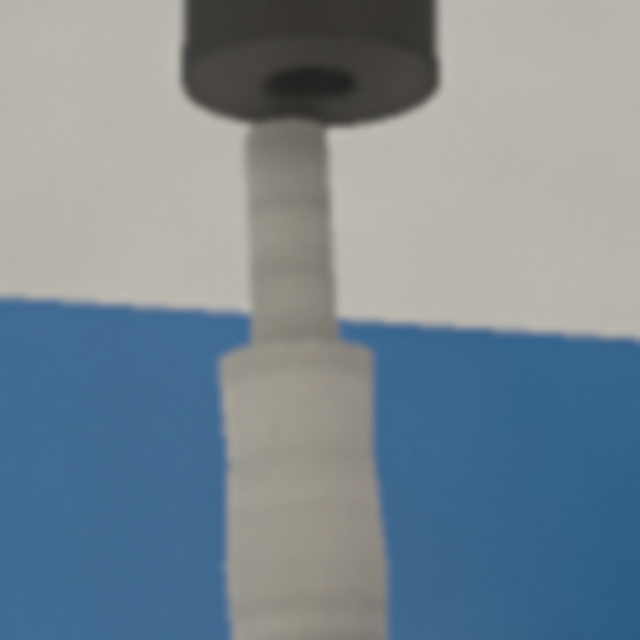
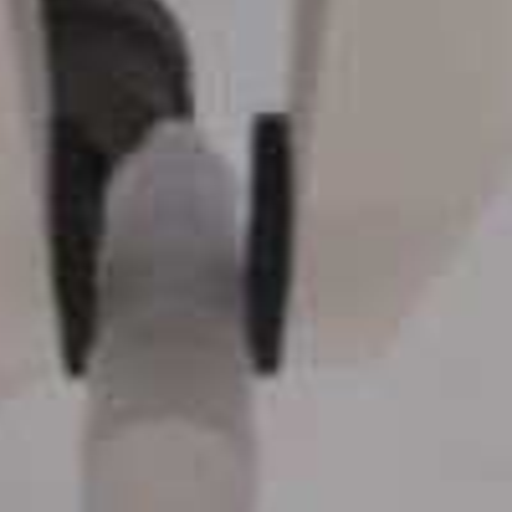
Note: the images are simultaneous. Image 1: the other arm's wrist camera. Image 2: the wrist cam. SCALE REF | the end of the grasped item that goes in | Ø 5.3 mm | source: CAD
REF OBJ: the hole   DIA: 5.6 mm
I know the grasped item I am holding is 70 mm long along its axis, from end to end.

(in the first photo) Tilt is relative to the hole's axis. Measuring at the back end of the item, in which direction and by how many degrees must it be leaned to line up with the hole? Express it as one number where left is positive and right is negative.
+2°

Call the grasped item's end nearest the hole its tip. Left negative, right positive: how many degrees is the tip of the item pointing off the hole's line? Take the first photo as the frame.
-2°

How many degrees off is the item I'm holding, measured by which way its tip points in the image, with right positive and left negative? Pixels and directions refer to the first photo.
-2°

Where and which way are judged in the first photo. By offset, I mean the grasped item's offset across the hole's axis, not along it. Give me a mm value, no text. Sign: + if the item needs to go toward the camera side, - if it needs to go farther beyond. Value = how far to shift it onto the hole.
7.7

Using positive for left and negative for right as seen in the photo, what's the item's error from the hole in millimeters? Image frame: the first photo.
+1.6 mm

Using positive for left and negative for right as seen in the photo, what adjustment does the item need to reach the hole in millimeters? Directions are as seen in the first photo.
-1.6 mm

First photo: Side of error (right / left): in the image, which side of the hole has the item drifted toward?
Left
